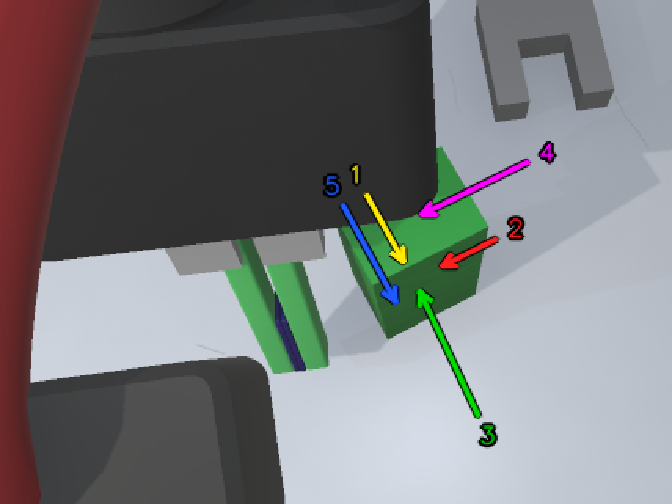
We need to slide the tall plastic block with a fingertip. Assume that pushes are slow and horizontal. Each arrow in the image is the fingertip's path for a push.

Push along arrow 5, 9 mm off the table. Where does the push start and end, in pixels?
From [343, 205] to [395, 301]

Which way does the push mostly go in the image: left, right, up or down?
down

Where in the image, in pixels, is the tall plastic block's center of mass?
[411, 254]

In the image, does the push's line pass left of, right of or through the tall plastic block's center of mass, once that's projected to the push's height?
Left of it

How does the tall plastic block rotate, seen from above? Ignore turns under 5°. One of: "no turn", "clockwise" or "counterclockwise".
counterclockwise
